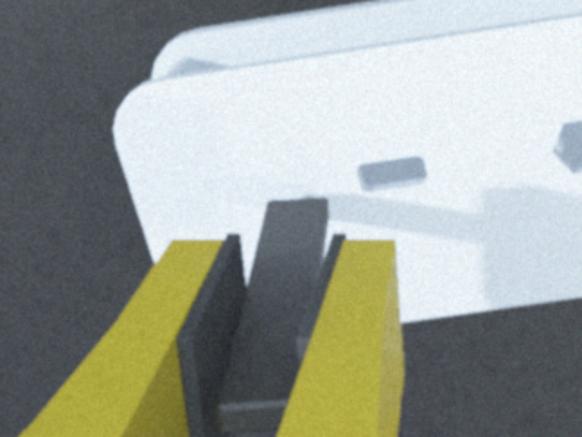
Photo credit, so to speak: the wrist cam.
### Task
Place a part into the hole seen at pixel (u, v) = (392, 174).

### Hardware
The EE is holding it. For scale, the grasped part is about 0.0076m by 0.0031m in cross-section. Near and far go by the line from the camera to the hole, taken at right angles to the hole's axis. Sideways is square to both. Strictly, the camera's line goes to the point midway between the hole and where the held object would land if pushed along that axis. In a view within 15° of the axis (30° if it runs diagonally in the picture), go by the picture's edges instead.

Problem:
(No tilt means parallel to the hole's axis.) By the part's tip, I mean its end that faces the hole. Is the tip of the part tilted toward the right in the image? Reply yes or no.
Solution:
no
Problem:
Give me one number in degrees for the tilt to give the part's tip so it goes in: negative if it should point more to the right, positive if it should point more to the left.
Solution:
-5.0°
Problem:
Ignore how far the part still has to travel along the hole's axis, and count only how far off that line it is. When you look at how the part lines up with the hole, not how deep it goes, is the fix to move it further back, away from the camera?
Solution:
No
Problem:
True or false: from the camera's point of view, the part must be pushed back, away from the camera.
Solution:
False
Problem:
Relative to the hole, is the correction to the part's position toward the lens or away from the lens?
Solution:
Toward the lens
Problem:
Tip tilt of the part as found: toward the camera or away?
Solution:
As found, the tip is tilted 6.2° away from the camera.
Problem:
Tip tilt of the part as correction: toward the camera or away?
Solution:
As correction, the tip should be tilted 6.2° toward the camera.
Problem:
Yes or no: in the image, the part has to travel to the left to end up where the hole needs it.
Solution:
No
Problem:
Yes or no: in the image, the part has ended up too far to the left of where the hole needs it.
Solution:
Yes
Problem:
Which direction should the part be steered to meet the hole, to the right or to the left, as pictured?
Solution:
It should be steered to the right.
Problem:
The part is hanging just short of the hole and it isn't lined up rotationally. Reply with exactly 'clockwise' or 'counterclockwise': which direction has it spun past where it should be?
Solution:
clockwise
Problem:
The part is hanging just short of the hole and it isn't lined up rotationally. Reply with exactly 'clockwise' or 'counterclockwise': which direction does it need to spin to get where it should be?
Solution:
counterclockwise
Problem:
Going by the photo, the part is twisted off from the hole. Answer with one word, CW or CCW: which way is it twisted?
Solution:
CW
